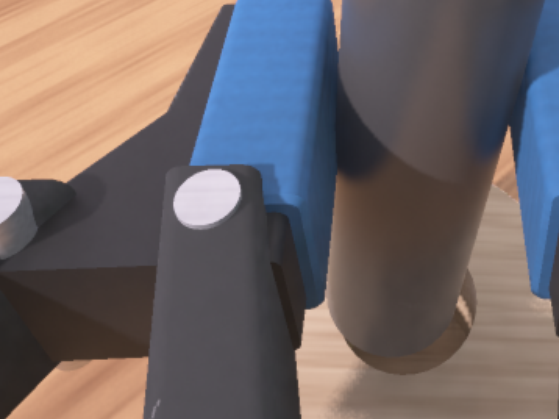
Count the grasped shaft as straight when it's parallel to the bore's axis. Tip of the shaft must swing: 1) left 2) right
2
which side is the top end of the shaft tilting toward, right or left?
right
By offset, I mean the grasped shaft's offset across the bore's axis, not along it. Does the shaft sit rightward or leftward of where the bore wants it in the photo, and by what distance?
Leftward, 1.9 mm
